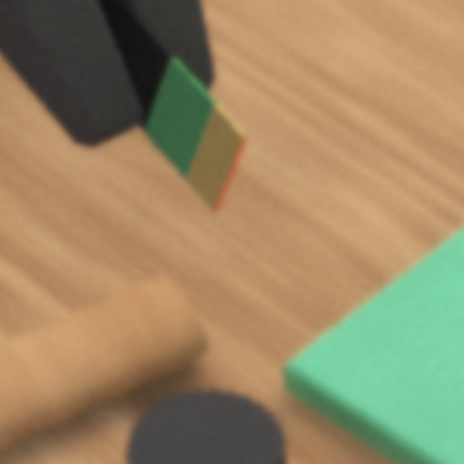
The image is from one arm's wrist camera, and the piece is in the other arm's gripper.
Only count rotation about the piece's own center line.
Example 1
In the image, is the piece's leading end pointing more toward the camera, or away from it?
toward
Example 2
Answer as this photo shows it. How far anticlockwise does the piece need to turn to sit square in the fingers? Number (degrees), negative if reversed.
22
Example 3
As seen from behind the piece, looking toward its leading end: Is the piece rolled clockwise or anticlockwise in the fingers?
anticlockwise
